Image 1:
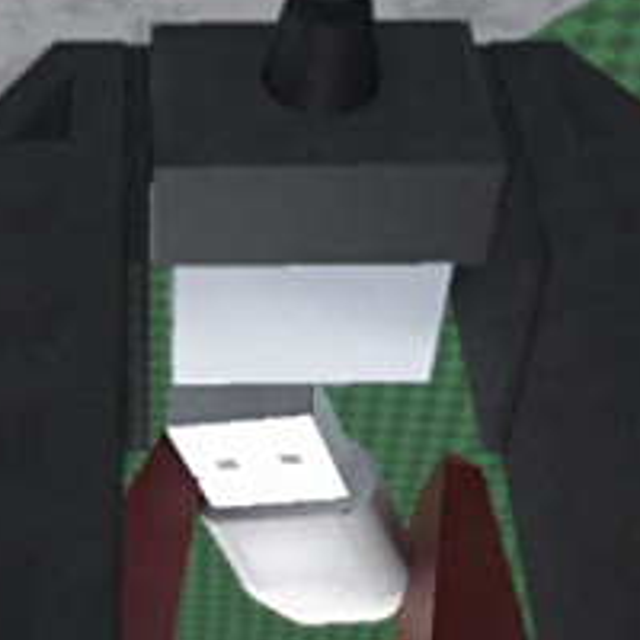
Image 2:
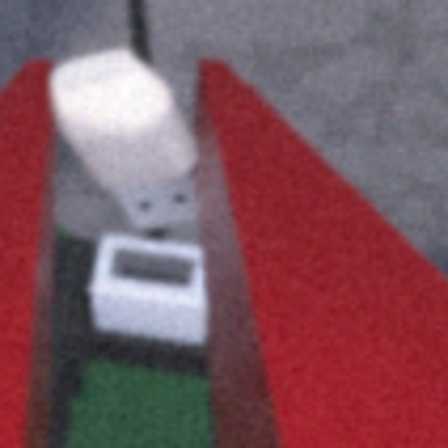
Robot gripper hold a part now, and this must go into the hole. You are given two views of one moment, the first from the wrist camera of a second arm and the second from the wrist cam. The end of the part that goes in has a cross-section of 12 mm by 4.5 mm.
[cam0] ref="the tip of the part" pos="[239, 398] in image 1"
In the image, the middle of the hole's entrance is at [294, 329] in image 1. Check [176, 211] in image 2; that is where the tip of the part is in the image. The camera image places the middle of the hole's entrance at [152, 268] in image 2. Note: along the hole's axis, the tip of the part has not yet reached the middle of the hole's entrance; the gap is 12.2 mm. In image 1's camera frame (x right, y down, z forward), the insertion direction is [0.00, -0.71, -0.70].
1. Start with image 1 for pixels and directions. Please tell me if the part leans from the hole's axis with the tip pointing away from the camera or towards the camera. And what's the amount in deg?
3° towards

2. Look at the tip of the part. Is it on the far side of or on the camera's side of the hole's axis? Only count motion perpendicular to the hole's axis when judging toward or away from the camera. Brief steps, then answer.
Image 1: tip at [239, 398], hole at [294, 329]
Image 2: tip at [176, 211], hole at [152, 268]
Let g be the gap along the axis, d the offset away from image 1's camera, and s the offset to the right in image 1
s ≈ -3.7 mm
In image 1 it looks 5.9 mm out along the axis: 0.64 g - 0.77 d - 0.02 s = 5.9
In image 2 it looks 8.1 mm out along the axis: 0.5 g + 0.87 d + 0.05 s = 8.1
Solving: g = 12.2 mm, d = 2.5 mm
So: far side

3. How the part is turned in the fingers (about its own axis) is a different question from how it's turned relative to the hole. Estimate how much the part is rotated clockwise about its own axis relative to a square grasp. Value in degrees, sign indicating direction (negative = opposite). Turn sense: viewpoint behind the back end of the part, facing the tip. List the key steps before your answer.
Across its tip, its midline runs from [168, 405] to [313, 390]
Square in the fingers, that would run from [168, 401] to [312, 395]
So it's rolled about 4° clockwise
So: +4

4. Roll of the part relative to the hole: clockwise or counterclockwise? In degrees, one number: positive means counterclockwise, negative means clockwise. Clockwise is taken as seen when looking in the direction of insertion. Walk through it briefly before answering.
Across its tip, its midline runs from [168, 405] to [313, 390]
Matched to the hole, that would run from [167, 414] to [313, 381]
So it's rolled about 8° counterclockwise
So: +8

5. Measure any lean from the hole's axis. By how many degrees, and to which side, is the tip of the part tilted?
20° to the left

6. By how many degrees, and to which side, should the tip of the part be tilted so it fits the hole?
20° to the right

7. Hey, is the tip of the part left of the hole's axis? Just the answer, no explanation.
yes
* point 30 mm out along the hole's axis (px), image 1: [271, 553]
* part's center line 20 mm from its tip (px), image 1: [308, 527]
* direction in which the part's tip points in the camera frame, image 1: [-0.34, -0.66, -0.67]
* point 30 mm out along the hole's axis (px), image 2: [147, 154]
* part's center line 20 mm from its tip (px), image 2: [125, 128]
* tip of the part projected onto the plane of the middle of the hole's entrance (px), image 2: [176, 253]
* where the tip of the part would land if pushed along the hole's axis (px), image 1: [246, 297]

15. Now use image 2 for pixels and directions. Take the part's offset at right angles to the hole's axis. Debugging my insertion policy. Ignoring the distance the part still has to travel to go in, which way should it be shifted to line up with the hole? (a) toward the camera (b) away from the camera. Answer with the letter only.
a

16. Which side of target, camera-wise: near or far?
Far.
